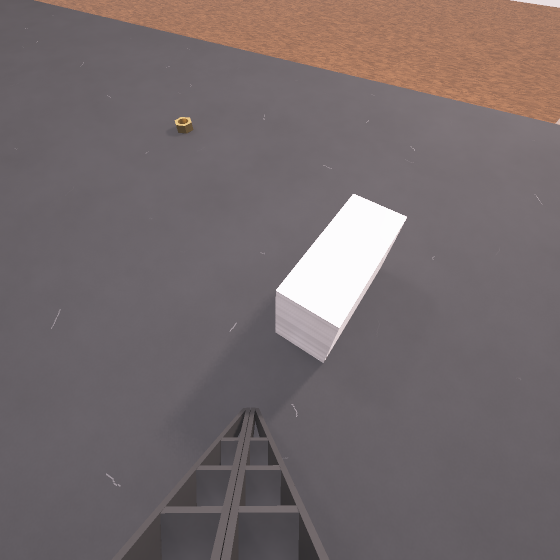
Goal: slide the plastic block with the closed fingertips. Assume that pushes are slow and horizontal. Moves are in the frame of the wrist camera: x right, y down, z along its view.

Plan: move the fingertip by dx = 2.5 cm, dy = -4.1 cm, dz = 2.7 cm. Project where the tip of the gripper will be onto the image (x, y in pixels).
(305, 308)

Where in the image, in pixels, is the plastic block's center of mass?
(338, 277)

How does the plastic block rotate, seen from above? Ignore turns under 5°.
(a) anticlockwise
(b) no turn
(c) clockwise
c

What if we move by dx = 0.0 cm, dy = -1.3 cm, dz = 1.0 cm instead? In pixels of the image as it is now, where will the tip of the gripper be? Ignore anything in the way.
(253, 373)

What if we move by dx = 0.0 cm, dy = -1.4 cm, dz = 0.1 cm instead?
(251, 379)

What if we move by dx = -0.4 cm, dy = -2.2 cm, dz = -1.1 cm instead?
(237, 368)
